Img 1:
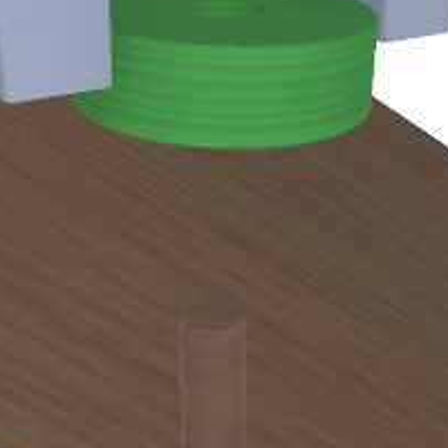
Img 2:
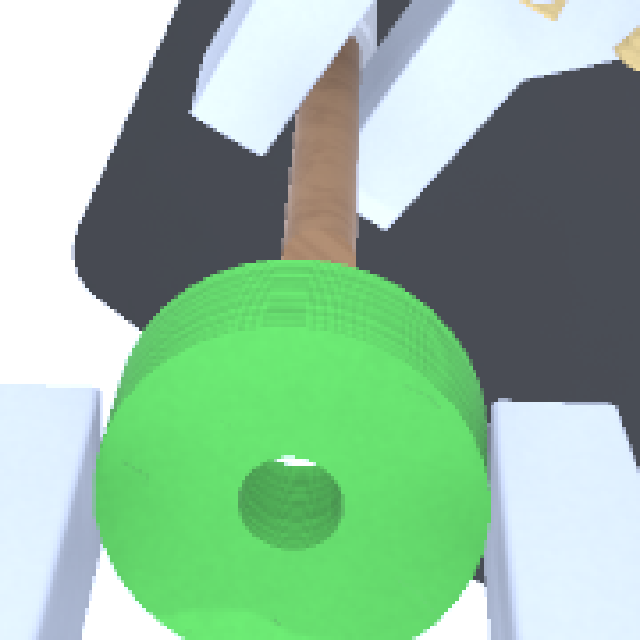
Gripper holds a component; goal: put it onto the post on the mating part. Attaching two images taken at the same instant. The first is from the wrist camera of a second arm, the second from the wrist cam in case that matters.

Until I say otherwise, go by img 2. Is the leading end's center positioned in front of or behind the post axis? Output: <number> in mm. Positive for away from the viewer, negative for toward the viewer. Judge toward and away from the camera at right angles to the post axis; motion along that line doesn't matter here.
-1.2
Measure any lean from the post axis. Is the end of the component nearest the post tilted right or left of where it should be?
right
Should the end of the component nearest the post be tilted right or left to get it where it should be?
left
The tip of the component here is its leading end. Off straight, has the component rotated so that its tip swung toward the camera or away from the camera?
Away from the camera
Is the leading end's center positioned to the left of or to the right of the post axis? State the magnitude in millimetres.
Left, 0.6 mm
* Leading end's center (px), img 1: (222, 98)
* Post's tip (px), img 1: (212, 313)
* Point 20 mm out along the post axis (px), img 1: (210, 119)
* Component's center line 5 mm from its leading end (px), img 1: (224, 45)
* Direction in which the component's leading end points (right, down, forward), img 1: [-0.05, 0.96, 0.27]
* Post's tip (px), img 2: (318, 261)
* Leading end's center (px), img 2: (300, 423)
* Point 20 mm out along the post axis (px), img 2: (309, 416)
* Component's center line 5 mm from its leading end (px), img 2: (295, 468)
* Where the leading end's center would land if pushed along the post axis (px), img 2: (312, 248)
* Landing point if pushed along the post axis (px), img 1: (223, 316)
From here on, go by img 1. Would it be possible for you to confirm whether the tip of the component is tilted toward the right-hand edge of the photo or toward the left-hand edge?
It is tilted toward the left-hand edge.
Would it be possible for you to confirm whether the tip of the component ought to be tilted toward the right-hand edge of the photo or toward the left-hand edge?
It ought to be tilted toward the right-hand edge.
